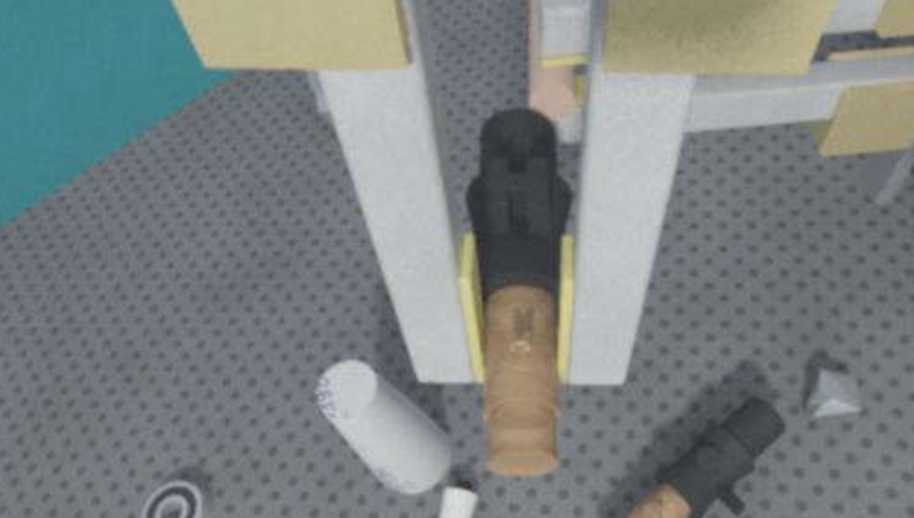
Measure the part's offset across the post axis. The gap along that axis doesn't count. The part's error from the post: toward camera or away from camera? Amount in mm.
Away from camera, 9.6 mm.

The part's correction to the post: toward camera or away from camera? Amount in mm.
Toward camera, 9.6 mm.

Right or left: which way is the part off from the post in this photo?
It's off to the left.
